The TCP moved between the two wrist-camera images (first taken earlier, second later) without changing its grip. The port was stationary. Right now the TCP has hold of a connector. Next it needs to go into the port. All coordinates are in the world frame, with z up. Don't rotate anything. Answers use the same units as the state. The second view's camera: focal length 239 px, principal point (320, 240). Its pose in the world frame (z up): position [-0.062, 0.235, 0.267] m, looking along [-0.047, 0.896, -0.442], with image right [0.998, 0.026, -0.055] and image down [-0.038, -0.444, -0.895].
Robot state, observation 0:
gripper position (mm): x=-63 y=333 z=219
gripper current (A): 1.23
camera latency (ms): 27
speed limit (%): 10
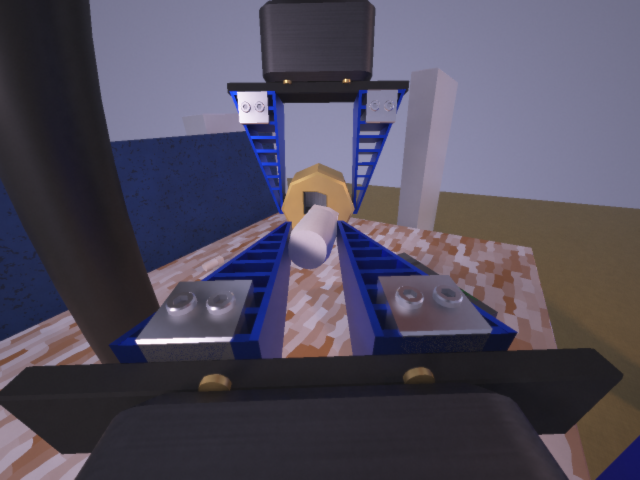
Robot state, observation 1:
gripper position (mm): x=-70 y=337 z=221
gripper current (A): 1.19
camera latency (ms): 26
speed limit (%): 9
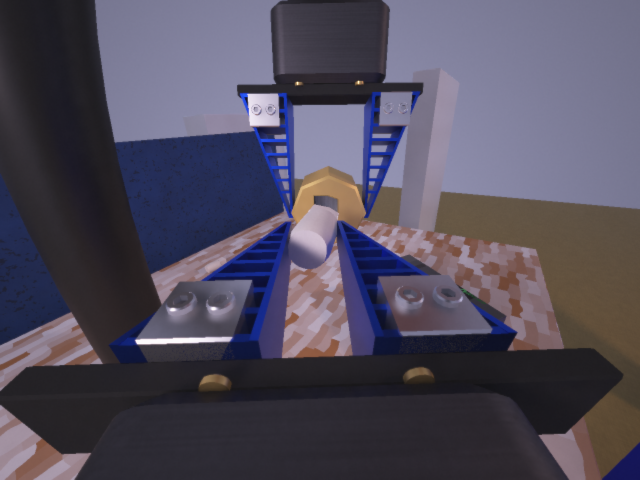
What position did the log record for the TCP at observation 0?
x=-63 y=333 z=219
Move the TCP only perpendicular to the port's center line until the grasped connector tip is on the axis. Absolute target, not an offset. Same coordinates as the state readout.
x=-70 y=337 z=219
